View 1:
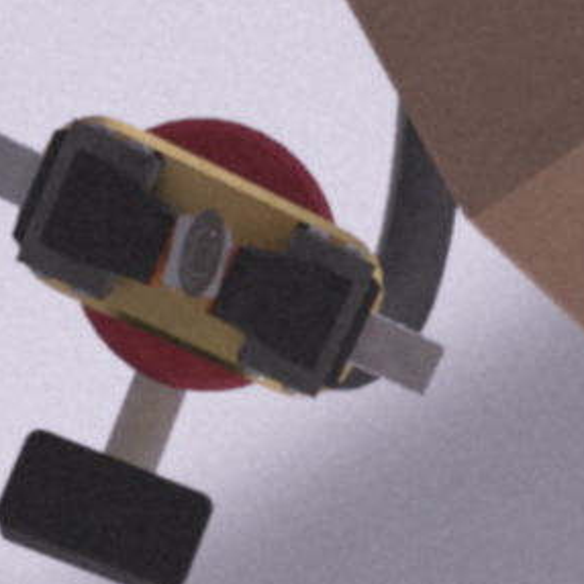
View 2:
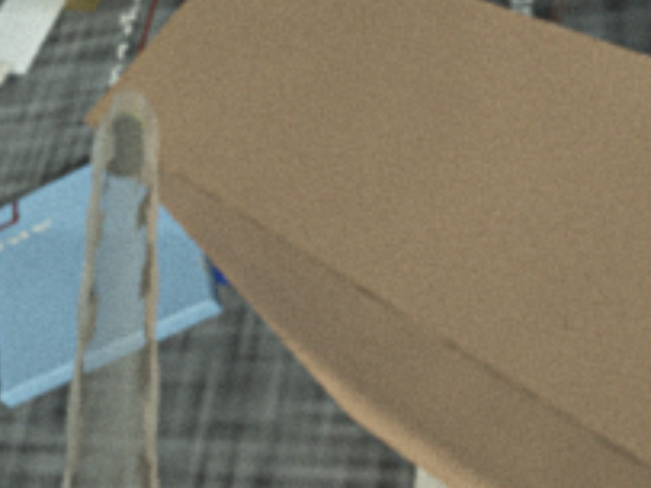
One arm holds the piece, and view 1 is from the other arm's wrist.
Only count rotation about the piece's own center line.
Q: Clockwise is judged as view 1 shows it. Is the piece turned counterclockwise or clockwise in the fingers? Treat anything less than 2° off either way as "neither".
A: Counterclockwise
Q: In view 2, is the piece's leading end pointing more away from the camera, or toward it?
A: Away
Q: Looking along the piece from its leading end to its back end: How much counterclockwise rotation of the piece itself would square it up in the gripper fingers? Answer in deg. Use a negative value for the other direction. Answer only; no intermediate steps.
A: -9
